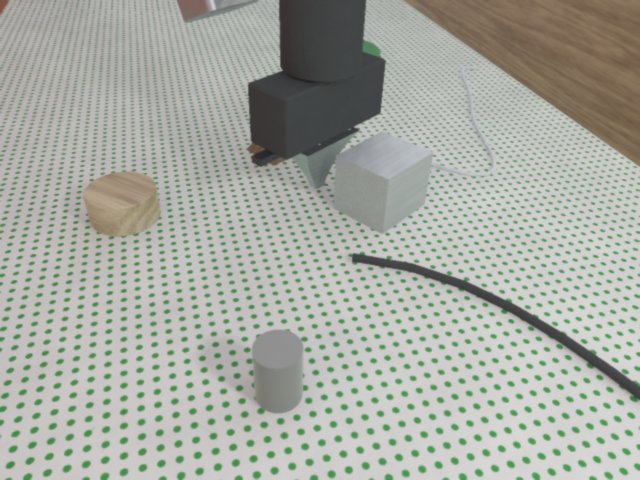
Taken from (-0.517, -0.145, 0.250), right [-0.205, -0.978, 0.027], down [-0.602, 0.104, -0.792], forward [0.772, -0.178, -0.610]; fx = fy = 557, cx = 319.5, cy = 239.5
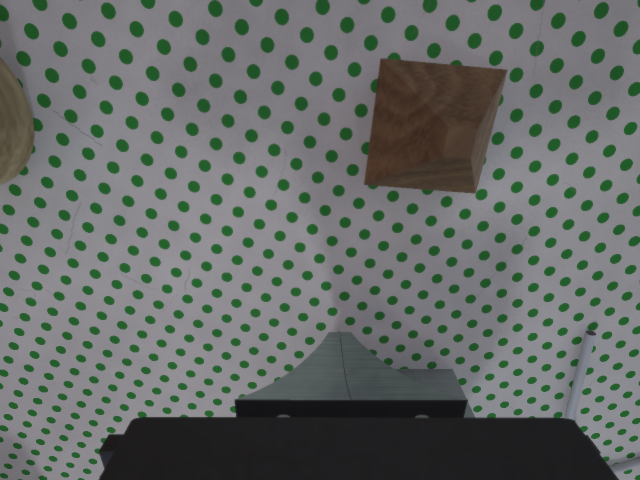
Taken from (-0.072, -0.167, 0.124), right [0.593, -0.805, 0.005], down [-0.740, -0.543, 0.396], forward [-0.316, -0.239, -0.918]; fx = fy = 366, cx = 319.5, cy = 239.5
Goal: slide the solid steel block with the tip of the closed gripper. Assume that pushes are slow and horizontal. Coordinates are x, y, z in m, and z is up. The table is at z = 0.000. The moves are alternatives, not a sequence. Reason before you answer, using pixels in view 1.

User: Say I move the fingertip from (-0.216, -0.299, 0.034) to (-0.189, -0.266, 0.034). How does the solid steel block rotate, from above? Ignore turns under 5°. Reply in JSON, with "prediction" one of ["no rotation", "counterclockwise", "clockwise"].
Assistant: Center of mass: (382, 181)
Path: (439, 201) to (383, 185)
Looking along the push, its line passes 0.022 m left of the center of mass.
Pushing on the left turns it clockwise.
Answer: {"prediction": "clockwise"}

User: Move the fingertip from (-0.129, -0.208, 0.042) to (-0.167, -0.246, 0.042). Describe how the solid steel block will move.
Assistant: Center of mass: (382, 181)
Path: (290, 143) to (349, 163)
Looking along the push, its line passes 0.019 m right of the center of mass.
Pushing on the right turns it counterclockwise.
Answer: It slides, and turns counterclockwise by about 10° (seen from above).
